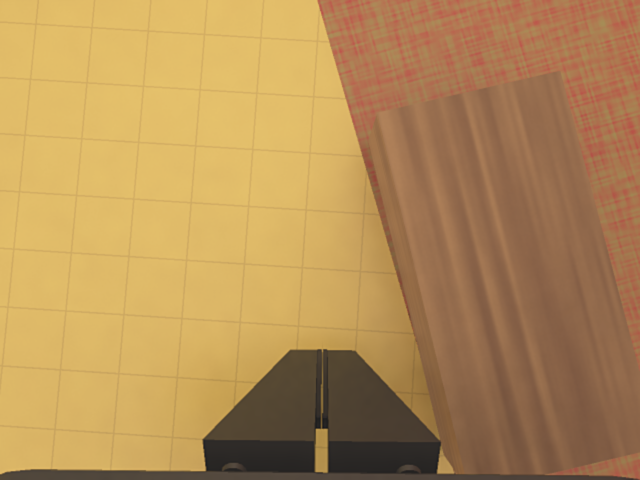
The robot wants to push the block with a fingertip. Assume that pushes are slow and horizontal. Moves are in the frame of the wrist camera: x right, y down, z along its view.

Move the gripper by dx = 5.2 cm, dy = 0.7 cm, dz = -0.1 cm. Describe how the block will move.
It slides, and turns counterclockwise by about 30° (seen from above).

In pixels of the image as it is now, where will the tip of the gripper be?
(500, 380)
